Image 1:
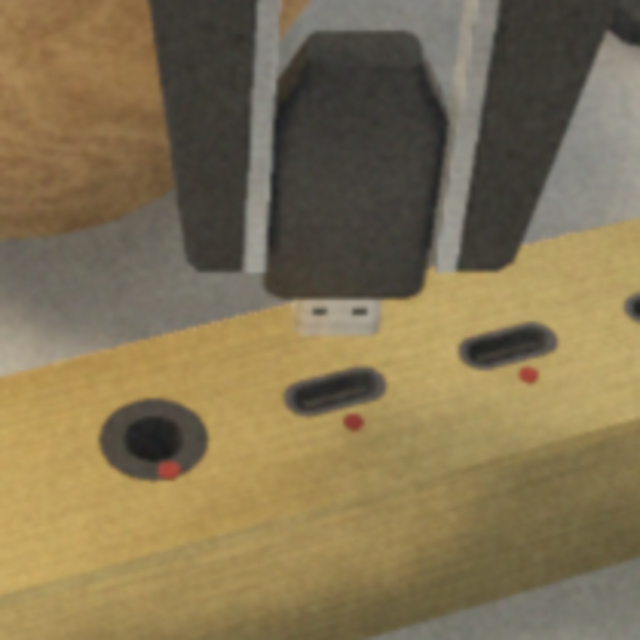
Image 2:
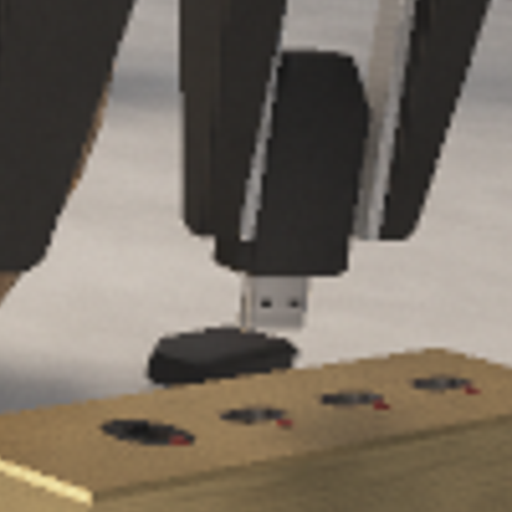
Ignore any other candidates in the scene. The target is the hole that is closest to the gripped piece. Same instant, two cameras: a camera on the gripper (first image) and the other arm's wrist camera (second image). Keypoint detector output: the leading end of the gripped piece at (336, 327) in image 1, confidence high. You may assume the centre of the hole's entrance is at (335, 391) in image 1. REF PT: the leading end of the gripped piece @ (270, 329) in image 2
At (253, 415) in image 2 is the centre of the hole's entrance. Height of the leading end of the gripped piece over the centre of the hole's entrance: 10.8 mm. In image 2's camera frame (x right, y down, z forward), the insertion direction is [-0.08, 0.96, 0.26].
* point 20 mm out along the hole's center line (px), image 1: (350, 239)
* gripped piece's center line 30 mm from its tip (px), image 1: (362, 64)
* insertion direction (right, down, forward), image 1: [0.00, 0.69, 0.72]
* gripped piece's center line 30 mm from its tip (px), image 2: (309, 66)
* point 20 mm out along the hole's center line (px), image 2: (278, 246)
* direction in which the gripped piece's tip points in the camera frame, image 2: [-0.08, 0.96, 0.26]
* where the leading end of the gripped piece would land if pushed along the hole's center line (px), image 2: (256, 420)
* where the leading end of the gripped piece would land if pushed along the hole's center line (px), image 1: (328, 406)

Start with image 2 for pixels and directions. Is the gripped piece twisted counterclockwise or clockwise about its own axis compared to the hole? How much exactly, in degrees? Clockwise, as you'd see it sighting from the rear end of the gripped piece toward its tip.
clockwise, 19°

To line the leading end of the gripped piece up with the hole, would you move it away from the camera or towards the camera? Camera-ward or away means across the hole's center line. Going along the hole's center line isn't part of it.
away

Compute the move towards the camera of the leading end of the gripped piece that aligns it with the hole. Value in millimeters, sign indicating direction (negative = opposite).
-2

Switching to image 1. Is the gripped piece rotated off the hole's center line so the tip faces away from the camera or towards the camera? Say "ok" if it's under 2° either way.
ok
